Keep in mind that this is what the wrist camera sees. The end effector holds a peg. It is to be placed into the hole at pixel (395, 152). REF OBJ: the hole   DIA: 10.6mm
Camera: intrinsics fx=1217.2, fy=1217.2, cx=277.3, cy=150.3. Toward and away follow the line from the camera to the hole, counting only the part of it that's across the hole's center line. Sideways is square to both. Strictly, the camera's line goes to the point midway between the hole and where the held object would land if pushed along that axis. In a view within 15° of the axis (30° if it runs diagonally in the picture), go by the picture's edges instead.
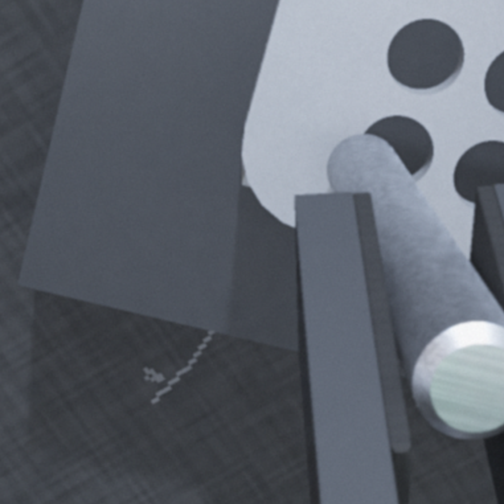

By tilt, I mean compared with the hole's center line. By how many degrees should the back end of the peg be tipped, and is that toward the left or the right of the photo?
3°, toward the left.
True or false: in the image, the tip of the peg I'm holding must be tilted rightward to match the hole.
True
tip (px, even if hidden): (361,167)
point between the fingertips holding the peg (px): (418,268)
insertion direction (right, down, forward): [-0.03, -0.28, 0.96]
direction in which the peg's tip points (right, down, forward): [-0.06, -0.22, 0.97]
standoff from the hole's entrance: 2.1 mm
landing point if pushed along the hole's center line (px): (360,162)
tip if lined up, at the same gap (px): (397,156)
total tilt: 4°
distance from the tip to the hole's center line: 5.1 mm
